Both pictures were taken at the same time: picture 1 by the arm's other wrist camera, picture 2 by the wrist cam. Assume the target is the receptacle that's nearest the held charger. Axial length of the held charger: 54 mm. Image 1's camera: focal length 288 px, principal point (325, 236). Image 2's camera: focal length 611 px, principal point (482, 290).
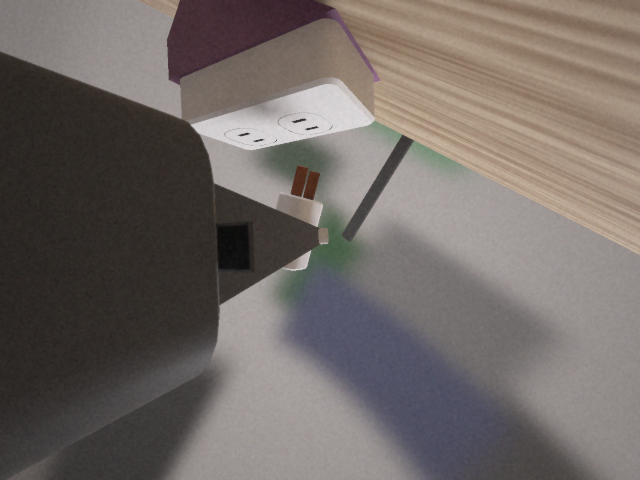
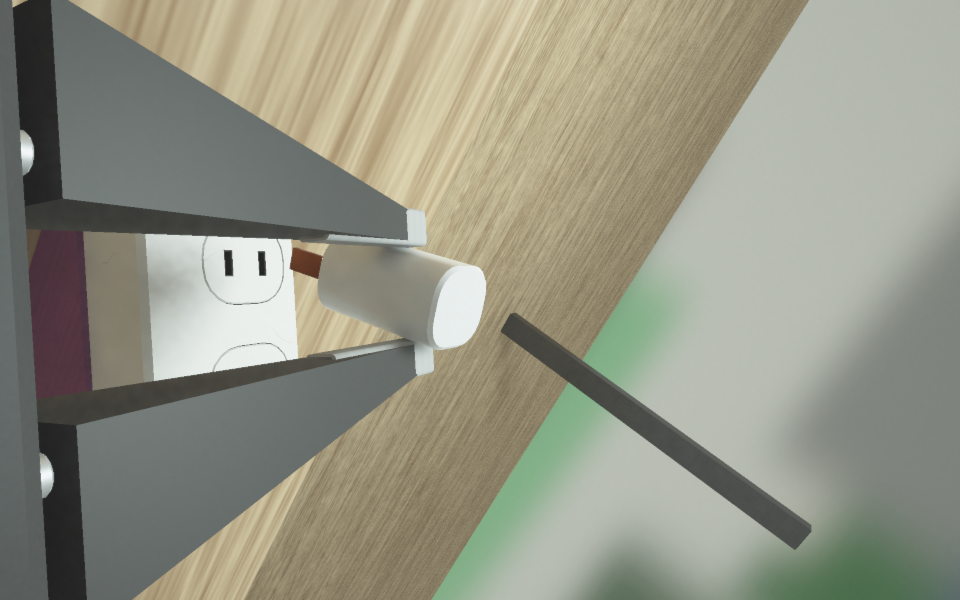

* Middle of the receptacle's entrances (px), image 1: (305, 124)
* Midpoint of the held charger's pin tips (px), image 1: (309, 169)
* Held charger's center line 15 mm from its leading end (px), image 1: (302, 196)
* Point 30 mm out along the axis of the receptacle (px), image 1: (307, 181)
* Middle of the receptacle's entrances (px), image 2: (245, 263)
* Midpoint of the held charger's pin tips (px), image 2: (308, 258)
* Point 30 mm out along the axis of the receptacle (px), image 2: (321, 255)
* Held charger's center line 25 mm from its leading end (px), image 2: (373, 279)
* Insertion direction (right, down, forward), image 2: [-0.89, 0.05, 0.46]
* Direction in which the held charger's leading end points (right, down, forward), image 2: [-0.84, -0.26, 0.48]
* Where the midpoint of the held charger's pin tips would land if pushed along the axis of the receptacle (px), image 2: (251, 264)
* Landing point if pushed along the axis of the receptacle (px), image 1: (307, 126)

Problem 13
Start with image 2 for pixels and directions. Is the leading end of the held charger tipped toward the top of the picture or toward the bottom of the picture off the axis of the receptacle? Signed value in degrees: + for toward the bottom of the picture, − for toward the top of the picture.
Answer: -17

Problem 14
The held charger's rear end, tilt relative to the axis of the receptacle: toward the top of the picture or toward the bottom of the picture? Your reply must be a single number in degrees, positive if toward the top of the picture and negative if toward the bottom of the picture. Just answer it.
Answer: -17

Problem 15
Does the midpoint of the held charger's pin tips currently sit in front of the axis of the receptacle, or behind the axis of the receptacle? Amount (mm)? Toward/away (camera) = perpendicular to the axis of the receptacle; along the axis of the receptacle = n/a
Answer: 2.2 mm behind

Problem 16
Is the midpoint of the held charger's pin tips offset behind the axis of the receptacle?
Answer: Yes

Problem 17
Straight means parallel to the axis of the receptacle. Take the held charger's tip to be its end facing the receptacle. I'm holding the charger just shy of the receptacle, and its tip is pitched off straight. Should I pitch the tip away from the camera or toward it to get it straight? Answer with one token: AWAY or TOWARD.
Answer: TOWARD

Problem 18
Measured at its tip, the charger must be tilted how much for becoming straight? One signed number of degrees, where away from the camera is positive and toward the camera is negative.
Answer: -5°
